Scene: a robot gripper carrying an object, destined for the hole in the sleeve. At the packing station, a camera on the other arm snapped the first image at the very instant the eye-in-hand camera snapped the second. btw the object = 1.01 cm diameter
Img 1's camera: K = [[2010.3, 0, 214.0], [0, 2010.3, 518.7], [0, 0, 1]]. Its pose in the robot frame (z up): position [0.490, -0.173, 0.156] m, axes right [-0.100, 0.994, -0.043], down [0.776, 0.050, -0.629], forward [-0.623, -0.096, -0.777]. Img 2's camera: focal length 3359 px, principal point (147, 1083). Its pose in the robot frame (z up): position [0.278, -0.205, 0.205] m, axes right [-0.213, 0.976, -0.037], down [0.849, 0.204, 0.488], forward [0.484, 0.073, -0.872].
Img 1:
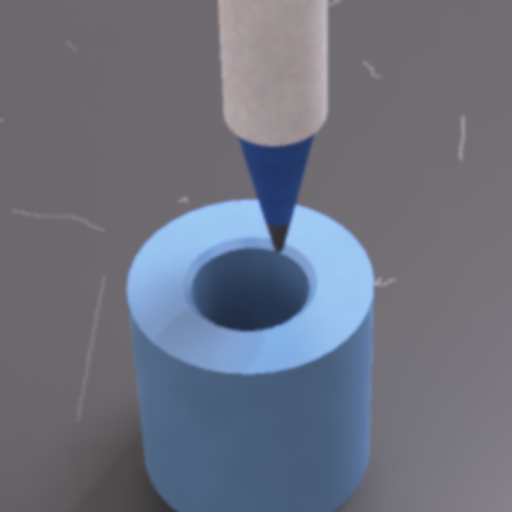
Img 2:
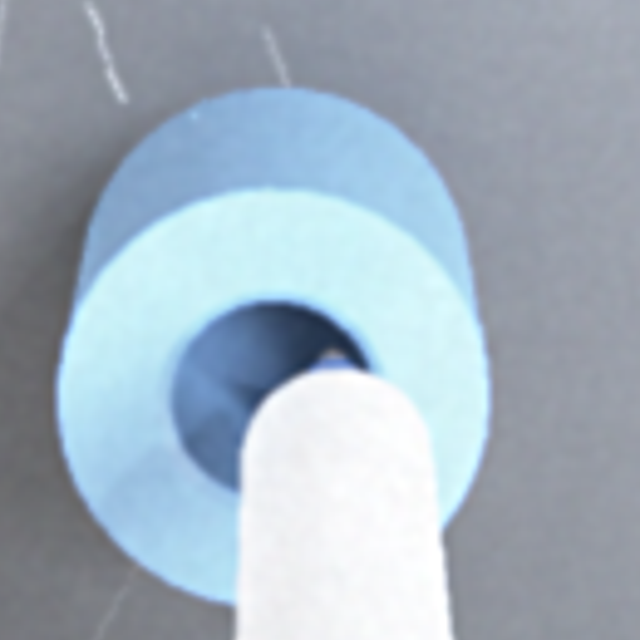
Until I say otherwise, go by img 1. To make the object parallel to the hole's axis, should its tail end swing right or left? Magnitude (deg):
0°
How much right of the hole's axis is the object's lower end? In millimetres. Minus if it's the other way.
+3.1
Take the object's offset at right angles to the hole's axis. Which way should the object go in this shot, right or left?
It should go left.
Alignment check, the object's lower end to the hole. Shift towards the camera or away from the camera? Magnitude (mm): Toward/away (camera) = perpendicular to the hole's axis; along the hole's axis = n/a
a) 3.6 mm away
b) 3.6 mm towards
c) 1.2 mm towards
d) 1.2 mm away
b
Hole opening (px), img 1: (250, 283)
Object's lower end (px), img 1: (278, 248)
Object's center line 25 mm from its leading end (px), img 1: (274, 56)
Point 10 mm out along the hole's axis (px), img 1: (247, 211)
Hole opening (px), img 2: (272, 405)
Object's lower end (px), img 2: (332, 360)
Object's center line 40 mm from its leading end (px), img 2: (341, 605)
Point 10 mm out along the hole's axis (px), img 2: (271, 459)
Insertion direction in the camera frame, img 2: [0.04, -0.49, 0.87]
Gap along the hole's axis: 1.4 mm
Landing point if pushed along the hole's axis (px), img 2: (332, 353)
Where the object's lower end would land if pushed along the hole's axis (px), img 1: (279, 258)
